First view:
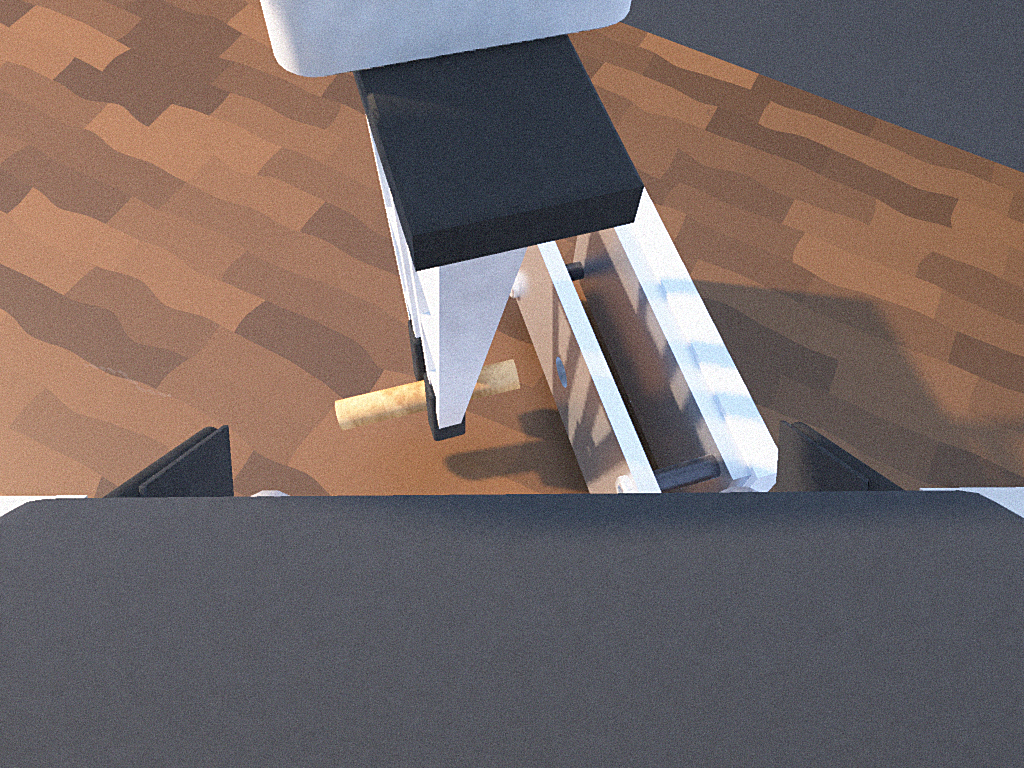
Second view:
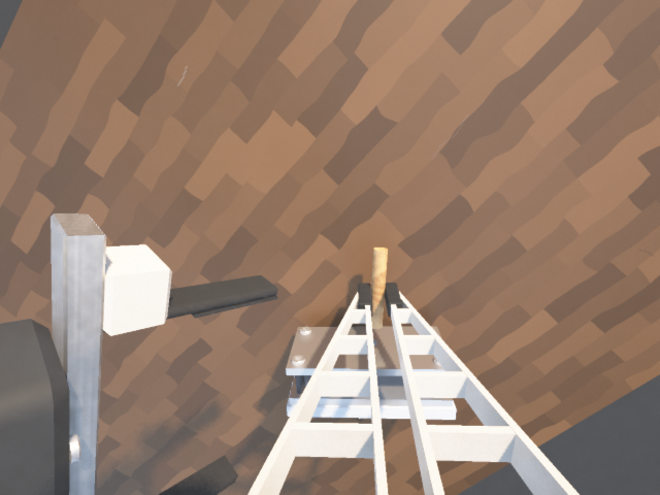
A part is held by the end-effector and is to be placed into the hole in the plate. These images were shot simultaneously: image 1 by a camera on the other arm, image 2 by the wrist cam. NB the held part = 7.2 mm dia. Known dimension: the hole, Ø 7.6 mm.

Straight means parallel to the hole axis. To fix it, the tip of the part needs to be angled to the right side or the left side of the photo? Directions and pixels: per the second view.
It needs to be angled to the right side.
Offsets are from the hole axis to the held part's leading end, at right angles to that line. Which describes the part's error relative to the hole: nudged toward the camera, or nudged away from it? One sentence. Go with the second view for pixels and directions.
It's nudged away from the camera.
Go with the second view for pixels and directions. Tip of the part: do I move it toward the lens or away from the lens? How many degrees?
Away from the lens, 6°
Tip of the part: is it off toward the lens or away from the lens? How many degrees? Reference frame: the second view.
Toward the lens, 6°
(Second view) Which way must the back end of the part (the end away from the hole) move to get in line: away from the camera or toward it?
Toward it
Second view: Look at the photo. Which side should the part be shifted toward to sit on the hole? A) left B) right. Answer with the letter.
A
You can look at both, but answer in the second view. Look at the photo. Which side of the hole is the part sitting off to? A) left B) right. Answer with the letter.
B
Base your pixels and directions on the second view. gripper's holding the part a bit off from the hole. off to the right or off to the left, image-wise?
to the right
